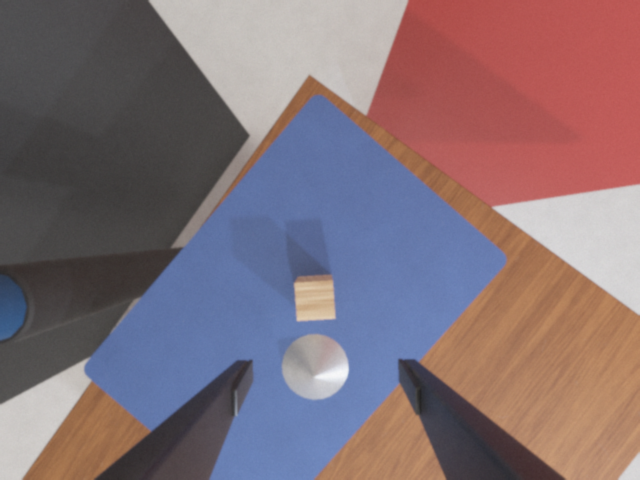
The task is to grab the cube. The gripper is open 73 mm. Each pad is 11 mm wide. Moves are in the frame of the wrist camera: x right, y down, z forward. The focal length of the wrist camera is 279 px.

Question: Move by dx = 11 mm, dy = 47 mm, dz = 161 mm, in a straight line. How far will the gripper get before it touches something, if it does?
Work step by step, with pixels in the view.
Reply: Path of the gripper's tip: [325, 369] to [332, 344]
Height above the table: 180 mm to 21 mm
Nothing is in the way.
Answer: All the way

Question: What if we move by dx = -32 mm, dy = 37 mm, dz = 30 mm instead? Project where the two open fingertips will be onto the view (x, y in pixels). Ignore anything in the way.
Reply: [212, 407] and [331, 406]

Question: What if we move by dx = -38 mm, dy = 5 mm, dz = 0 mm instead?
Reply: [178, 379] and [323, 378]

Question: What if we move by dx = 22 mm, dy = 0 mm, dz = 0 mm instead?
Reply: [297, 370] and [441, 369]

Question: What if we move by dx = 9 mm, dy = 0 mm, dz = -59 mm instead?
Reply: [236, 461] and [484, 460]

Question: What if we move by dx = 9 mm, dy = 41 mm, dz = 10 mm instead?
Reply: [274, 436] and [409, 435]

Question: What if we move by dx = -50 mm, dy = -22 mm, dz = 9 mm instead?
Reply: [164, 322] and [299, 321]

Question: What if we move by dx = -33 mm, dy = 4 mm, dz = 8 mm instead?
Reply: [195, 371] and [331, 370]
